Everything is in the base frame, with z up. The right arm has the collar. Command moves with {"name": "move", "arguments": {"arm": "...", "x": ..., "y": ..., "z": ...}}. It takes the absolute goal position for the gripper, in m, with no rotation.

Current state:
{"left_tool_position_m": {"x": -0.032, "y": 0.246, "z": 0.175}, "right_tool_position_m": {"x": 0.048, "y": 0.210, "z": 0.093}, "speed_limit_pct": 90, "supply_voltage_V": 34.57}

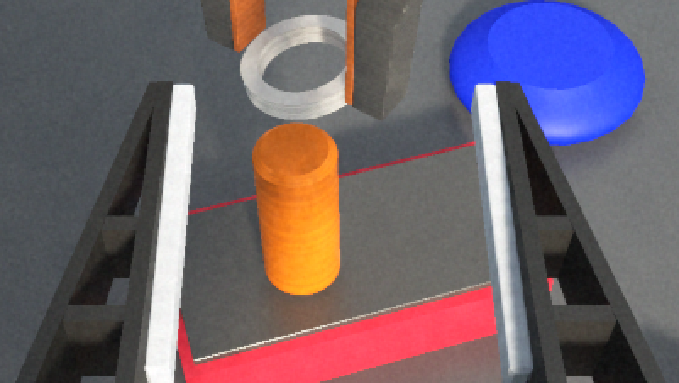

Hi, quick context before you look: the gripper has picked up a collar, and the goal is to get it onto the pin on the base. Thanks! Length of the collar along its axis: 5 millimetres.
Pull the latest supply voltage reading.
34.57 V

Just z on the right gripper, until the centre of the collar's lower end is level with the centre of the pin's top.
{"name": "move", "arguments": {"arm": "right", "x": 0.048, "y": 0.210, "z": 0.073}}
